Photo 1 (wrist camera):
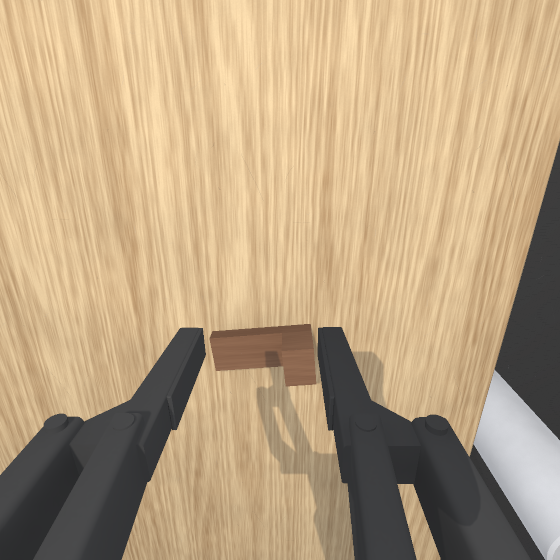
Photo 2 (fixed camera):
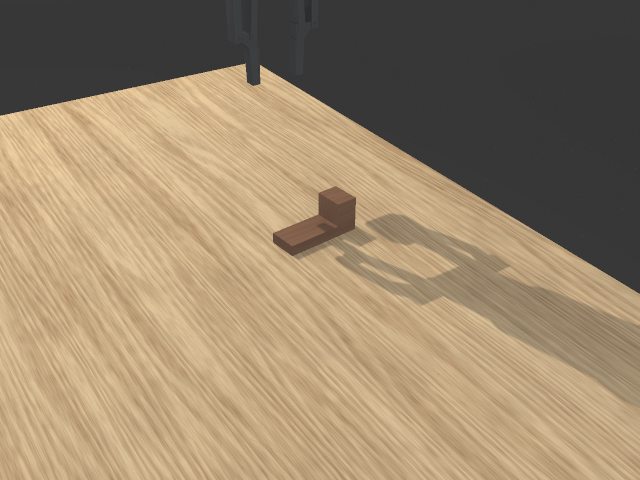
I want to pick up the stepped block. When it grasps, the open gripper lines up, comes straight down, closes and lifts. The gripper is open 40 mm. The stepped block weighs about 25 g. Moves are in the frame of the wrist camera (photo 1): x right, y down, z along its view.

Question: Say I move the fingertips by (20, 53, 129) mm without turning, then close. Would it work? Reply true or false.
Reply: true

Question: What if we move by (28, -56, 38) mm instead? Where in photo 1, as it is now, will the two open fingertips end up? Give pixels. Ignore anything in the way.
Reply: (281, 206) and (368, 205)

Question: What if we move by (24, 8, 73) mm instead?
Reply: (275, 332) and (346, 332)

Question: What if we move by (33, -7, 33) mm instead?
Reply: (294, 313) and (383, 312)
